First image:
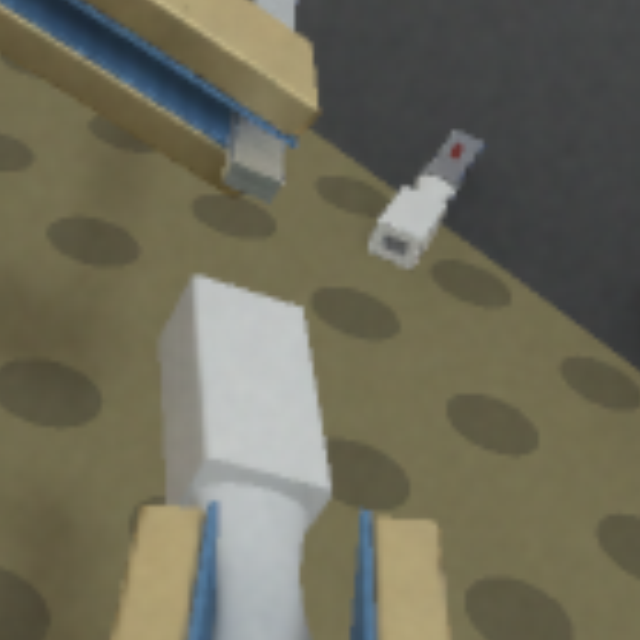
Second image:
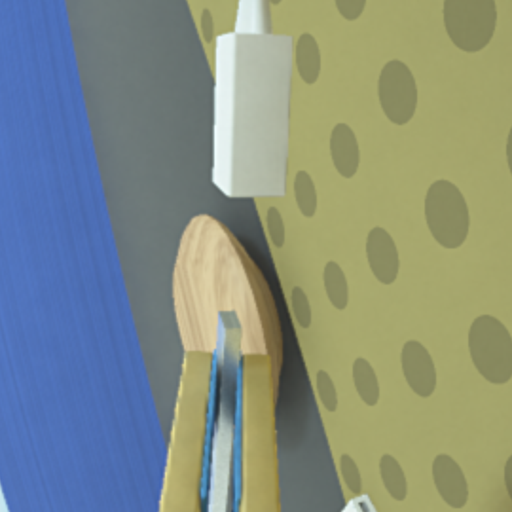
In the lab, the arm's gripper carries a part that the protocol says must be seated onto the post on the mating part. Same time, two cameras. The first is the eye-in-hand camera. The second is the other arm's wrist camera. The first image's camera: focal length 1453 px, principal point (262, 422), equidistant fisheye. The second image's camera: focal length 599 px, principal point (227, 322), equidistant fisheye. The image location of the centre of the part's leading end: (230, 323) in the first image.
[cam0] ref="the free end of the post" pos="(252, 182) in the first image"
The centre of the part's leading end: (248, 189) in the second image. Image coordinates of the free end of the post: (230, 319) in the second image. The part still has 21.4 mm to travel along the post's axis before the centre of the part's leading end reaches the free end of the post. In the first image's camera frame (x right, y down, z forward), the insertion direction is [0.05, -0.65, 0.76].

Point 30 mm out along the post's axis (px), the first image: (230, 376)
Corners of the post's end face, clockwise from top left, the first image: (233, 161), (282, 182), (270, 203), (221, 182)
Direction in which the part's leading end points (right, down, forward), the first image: [-0.08, -0.70, 0.71]
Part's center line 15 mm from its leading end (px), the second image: (251, 83)
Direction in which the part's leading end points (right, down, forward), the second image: [-0.03, 0.91, 0.40]
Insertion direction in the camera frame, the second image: [-0.06, 0.85, 0.53]
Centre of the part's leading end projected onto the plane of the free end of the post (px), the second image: (237, 319)
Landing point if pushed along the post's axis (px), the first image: (245, 191)

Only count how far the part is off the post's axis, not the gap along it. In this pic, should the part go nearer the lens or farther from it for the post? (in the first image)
Nearer

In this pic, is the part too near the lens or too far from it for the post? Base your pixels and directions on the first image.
Too far

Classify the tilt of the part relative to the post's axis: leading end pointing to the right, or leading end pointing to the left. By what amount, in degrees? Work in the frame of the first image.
8° left

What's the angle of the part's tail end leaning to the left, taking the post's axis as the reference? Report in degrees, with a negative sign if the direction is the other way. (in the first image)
-8

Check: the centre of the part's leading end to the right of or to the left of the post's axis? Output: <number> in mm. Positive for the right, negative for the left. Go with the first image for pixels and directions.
0

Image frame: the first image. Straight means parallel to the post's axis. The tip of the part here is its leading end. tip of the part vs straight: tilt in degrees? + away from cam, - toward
-3°
